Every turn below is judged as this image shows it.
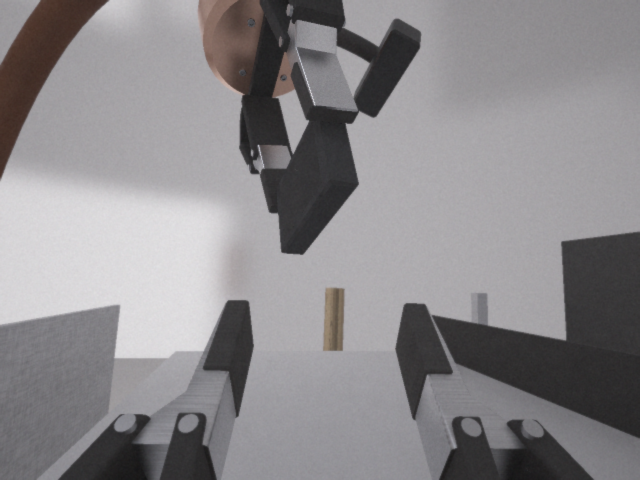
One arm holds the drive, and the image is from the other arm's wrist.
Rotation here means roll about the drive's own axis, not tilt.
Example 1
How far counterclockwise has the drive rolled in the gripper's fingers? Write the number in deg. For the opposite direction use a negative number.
-3
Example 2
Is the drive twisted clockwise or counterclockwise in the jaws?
clockwise
